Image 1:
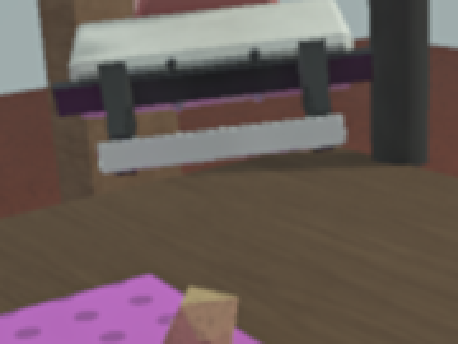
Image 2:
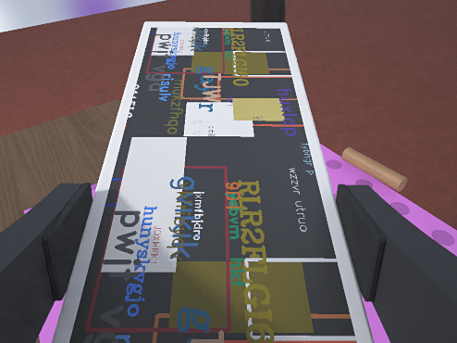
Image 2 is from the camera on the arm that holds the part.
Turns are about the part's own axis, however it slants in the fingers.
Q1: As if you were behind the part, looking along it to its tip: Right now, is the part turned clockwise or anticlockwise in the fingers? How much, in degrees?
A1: 0 degrees

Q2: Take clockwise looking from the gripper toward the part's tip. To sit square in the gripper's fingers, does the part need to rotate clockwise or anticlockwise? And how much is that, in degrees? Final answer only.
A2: 0 degrees
